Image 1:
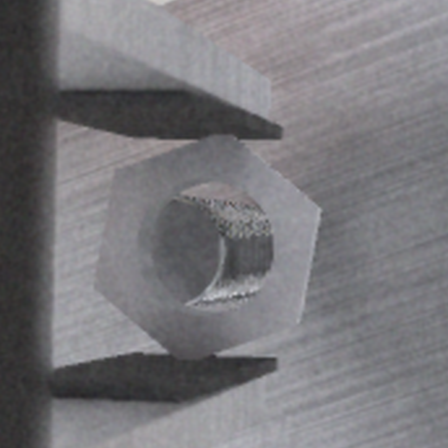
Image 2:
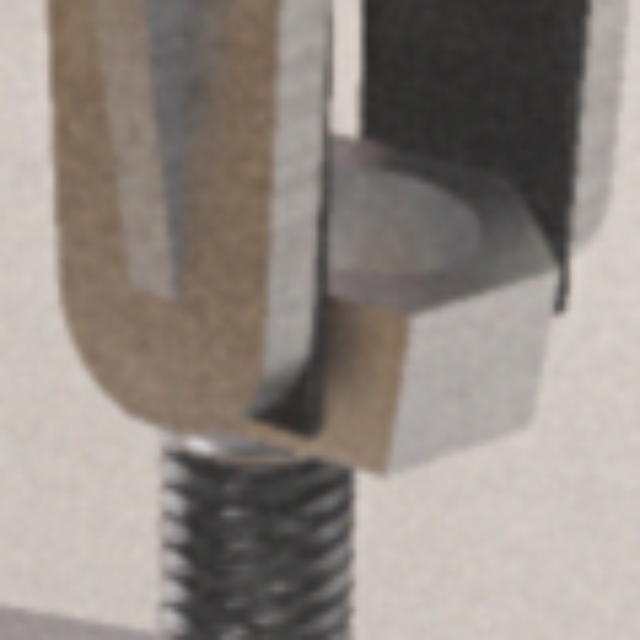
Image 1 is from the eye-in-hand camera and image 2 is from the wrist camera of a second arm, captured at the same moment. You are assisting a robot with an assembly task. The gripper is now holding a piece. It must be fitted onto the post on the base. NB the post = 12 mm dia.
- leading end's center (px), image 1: [215, 247]
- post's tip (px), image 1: [168, 252]
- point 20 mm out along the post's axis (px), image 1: [110, 252]
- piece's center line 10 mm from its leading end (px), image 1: [205, 247]
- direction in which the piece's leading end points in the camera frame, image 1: [0.10, -0.01, 1.00]
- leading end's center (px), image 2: [343, 379]
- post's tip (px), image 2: [257, 410]
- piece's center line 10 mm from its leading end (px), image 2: [367, 222]
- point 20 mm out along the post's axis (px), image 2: [263, 83]
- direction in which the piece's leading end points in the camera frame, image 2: [-0.09, 0.88, 0.47]
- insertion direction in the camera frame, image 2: [0.01, 0.93, 0.38]
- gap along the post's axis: 3.4 mm
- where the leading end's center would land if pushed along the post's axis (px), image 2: [342, 434]
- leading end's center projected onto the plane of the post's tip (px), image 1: [223, 247]

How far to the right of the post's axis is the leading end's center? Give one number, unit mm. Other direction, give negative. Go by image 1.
5.7

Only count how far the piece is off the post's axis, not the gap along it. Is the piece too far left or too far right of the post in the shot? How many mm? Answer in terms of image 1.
Right, 5.7 mm

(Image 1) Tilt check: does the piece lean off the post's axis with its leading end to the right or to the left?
left

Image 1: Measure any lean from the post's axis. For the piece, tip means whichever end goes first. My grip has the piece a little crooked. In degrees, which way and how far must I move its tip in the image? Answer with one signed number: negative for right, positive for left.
-8°

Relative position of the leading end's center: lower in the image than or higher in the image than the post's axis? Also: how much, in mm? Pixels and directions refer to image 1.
higher, 0.5 mm

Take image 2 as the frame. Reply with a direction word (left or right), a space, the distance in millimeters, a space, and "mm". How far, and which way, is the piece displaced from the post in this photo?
right 4.9 mm

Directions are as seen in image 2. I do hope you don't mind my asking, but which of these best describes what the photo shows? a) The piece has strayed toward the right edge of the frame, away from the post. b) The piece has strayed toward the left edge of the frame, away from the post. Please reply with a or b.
a
